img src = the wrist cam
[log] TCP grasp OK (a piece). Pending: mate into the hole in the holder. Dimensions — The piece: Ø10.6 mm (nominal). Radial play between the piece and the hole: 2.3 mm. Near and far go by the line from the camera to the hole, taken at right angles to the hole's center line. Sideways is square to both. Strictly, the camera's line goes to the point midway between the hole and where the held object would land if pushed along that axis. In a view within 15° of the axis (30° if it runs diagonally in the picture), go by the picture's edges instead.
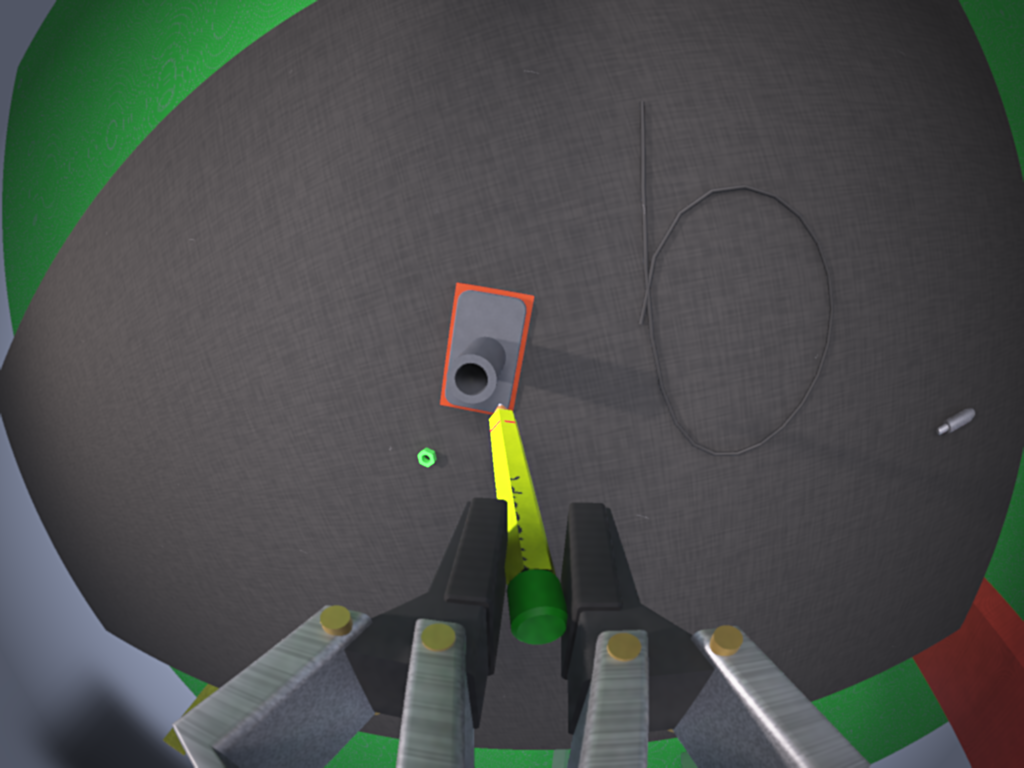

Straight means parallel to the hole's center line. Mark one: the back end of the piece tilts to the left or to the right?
right

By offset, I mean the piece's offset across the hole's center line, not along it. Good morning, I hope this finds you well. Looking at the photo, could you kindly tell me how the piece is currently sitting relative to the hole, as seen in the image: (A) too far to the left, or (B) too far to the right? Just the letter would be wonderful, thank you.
B

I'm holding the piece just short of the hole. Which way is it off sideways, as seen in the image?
Right.

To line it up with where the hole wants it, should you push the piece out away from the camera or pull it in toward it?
Pull in
